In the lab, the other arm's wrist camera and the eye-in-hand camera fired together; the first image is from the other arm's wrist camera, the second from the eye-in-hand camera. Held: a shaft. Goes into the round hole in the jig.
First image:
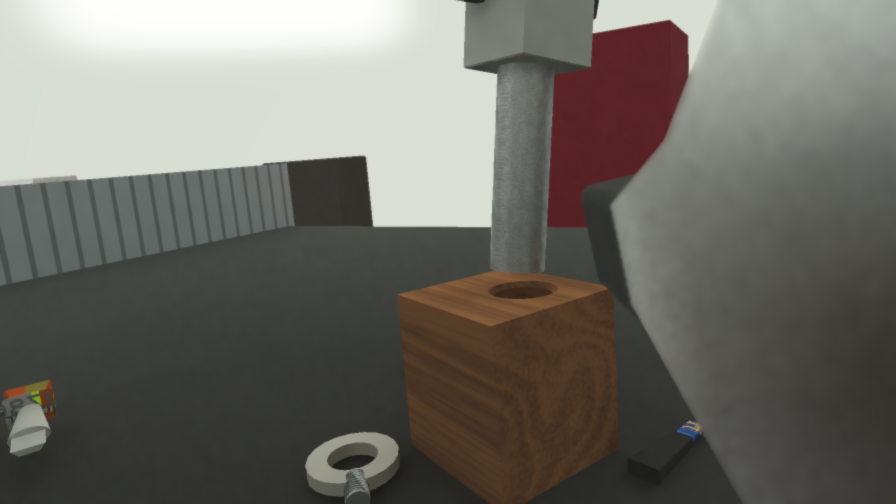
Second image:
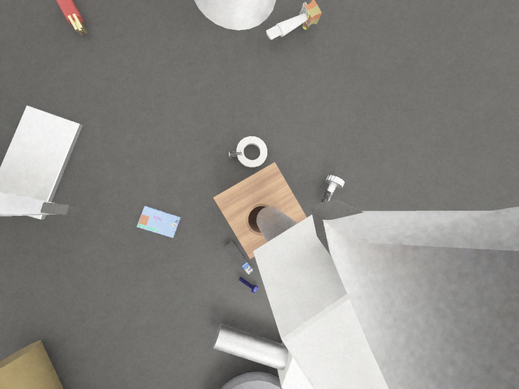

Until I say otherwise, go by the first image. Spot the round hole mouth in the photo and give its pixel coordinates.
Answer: [522, 289]
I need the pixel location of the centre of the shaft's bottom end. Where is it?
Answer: [517, 268]
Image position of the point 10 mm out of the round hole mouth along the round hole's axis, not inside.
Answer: [520, 260]
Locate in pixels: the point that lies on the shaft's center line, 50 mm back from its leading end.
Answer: [523, 123]
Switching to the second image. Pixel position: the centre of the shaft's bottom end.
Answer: [269, 219]
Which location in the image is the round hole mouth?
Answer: [261, 219]
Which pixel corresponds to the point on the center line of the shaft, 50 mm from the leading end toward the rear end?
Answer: [292, 244]
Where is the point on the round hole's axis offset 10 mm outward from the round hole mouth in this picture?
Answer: [263, 221]
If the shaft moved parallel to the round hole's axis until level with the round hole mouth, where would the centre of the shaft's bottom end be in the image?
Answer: [268, 218]
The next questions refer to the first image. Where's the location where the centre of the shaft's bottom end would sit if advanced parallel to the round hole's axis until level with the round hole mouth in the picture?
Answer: [518, 286]
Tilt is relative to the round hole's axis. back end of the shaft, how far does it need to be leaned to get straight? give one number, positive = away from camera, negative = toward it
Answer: -4°
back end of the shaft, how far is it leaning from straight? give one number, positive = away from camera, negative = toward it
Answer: +4°
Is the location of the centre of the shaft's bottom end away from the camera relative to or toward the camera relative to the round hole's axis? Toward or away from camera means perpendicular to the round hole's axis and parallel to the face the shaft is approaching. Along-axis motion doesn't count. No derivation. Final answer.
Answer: away
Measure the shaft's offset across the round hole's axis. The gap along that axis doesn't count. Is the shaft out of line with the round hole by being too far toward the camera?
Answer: No
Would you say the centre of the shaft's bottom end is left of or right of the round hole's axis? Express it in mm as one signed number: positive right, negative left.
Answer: -1.5
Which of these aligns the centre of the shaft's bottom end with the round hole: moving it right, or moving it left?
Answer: right
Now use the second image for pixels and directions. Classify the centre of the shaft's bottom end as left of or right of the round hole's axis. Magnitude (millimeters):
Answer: right, 4.9 mm
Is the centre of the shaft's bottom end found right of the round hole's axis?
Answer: yes
